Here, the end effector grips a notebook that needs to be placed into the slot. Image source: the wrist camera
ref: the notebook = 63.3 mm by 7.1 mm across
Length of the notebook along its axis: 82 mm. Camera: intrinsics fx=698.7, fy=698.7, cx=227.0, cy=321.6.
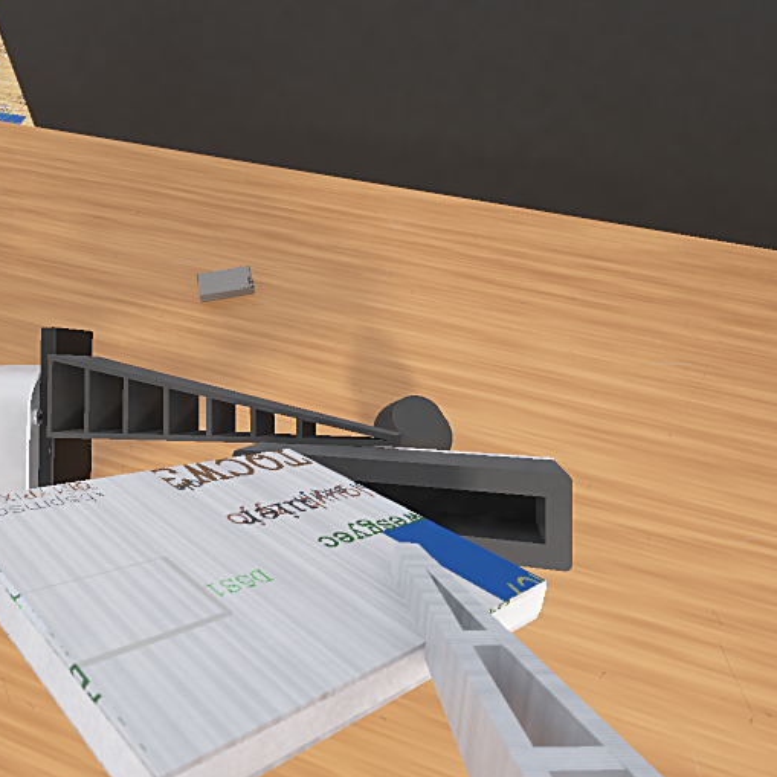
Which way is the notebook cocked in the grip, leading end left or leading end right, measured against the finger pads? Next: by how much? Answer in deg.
right, 51 degrees
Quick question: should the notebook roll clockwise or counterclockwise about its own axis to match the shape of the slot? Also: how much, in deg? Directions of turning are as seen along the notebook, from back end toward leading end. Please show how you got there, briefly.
Across its leading end, its midline runs from (392, 532) to (398, 505)
Matched to the slot, that would run from (395, 533) to (395, 504)
So it's rolled about 14° clockwise
Answer: counterclockwise, 14 degrees
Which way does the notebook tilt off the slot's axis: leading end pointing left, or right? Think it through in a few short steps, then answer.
Leading end at (395, 519)
50 mm back along its center line: (208, 574)
If it were straight, that would be at (356, 587)
The difference has a component of 160.5 px left
At about 6.46 px/mm, that's 160.5 / 6.46 = 24.8 mm
Its back end leans asin(24.8 / 50) = 30° that way, so its leading end points right
Answer: right
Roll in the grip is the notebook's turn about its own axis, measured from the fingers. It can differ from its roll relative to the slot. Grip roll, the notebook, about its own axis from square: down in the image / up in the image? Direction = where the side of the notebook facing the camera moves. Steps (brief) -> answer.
Across its leading end, its midline runs from (392, 532) to (398, 505)
Square in the fingers, that would run from (395, 533) to (395, 504)
So it's rolled about 13° down in the image
Answer: down
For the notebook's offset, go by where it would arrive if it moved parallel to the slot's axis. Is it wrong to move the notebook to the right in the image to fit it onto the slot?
Yes
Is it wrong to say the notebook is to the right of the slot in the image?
No
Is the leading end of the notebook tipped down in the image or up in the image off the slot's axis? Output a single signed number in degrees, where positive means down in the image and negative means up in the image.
-2
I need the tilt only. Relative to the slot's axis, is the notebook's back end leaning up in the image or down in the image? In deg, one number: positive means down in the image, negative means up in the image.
2
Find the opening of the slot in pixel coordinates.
(388, 505)
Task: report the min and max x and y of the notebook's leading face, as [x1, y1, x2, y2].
[287, 450, 545, 613]
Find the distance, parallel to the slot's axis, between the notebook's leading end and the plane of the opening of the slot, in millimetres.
Unclear from nearly end-on: about 4 to 22 mm. A side view would help.
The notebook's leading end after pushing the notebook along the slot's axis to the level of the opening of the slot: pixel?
(402, 505)
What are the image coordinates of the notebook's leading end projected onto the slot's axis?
(378, 519)
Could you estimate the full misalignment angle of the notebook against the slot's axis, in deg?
30 degrees
